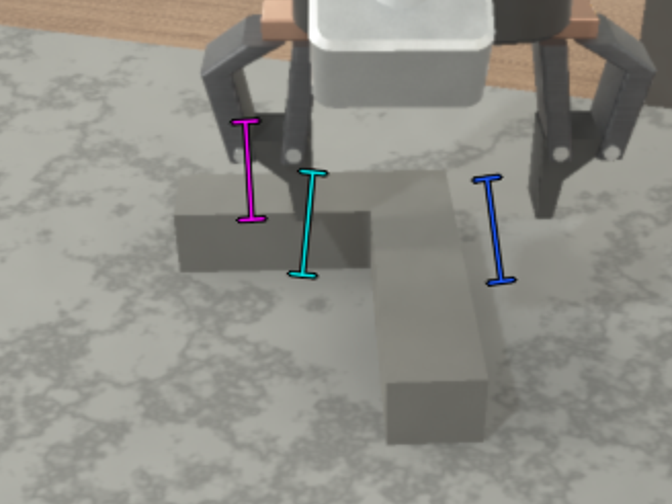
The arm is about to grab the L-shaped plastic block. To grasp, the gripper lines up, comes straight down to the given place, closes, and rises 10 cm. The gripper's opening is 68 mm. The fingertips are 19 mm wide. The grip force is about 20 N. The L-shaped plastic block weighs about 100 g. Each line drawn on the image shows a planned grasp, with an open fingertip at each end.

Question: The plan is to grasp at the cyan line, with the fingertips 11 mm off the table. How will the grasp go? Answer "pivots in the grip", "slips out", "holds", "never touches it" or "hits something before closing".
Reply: holds
